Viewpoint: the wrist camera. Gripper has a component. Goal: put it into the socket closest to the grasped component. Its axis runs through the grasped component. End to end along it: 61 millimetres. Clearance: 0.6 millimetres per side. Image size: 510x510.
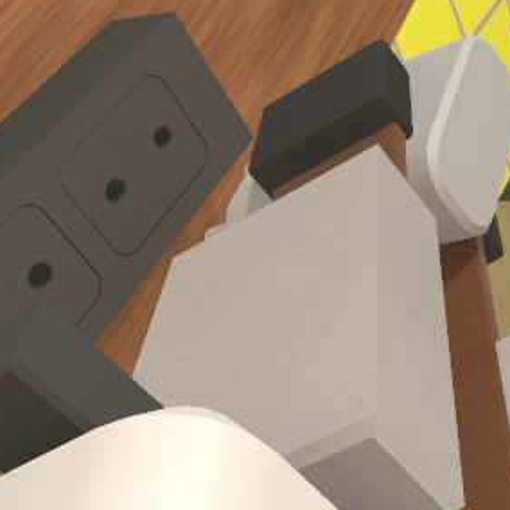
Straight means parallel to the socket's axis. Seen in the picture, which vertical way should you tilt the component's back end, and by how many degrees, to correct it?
Down, 15°
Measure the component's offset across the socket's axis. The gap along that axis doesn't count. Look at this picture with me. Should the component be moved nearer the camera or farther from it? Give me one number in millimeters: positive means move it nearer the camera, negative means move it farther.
-8.7 mm
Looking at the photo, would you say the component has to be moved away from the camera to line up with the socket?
Yes
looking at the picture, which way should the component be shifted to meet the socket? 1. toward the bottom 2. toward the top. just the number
2
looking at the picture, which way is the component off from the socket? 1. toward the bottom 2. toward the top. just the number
1
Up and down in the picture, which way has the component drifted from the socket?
Down
